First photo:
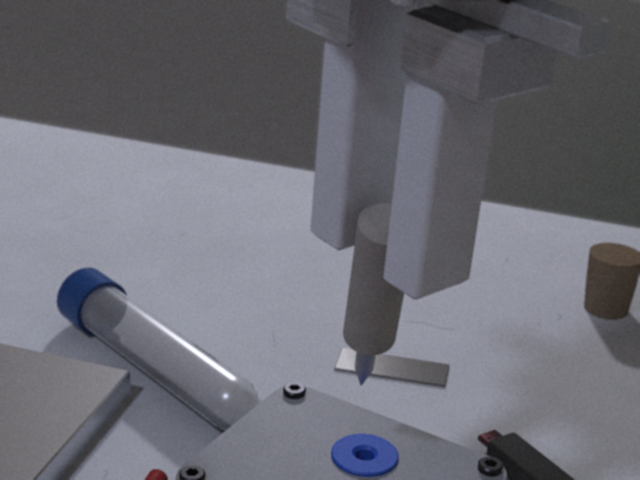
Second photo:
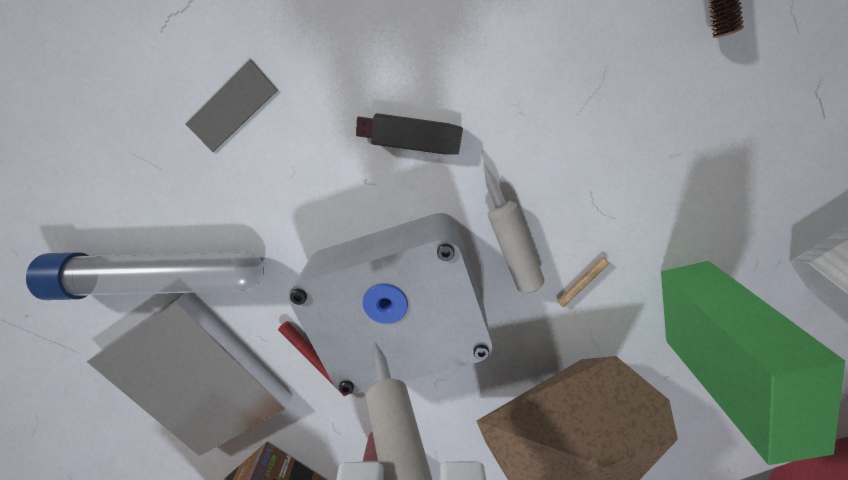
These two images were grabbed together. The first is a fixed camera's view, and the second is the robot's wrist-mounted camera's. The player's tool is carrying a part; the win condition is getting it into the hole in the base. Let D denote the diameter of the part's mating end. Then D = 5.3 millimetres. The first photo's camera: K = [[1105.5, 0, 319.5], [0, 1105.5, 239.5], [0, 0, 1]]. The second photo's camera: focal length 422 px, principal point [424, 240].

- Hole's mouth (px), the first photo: [365, 452]
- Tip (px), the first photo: [361, 384]
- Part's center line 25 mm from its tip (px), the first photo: [370, 325]
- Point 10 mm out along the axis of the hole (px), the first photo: [367, 422]
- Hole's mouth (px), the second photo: [385, 305]
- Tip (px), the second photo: [375, 343]
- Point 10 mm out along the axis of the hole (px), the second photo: [382, 318]
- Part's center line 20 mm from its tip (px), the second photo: [385, 388]
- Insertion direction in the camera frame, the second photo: [0.02, -0.39, 0.92]
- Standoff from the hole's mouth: 22.7 mm
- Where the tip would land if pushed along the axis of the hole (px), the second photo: [382, 309]
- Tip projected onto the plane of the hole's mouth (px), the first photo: [355, 453]
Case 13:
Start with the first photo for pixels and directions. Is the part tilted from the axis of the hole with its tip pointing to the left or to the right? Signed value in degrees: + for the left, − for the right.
+3
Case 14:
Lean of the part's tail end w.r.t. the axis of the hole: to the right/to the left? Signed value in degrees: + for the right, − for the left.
+3
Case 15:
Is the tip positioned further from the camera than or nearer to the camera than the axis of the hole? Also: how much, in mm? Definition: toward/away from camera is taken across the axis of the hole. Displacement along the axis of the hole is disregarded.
0.6 mm nearer
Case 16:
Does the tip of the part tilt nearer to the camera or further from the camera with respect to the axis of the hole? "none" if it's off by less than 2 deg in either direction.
Further
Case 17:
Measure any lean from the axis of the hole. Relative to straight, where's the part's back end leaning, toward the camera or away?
It's leaning toward the camera.
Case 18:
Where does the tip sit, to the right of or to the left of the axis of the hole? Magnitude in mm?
2.6 mm left
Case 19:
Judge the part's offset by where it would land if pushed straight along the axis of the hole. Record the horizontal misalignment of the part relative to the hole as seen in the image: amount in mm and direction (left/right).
2.6 mm left
